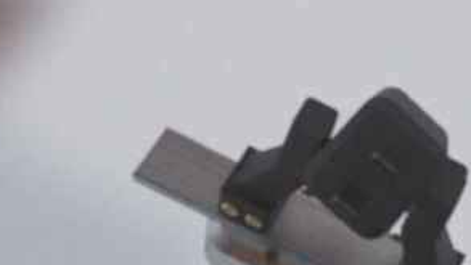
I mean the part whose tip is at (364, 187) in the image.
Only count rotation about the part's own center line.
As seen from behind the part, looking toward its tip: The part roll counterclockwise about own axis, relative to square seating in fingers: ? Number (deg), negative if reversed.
16
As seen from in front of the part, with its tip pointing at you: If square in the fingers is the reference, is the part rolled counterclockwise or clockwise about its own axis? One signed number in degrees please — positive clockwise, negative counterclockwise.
16
